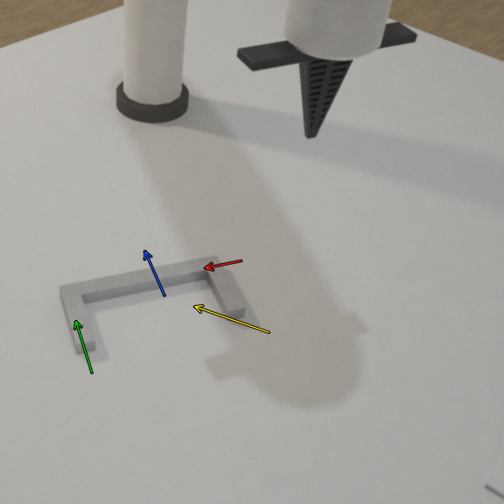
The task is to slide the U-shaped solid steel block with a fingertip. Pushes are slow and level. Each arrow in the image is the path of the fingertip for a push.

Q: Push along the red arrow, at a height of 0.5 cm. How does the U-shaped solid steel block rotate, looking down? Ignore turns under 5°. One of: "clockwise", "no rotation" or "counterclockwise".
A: no rotation
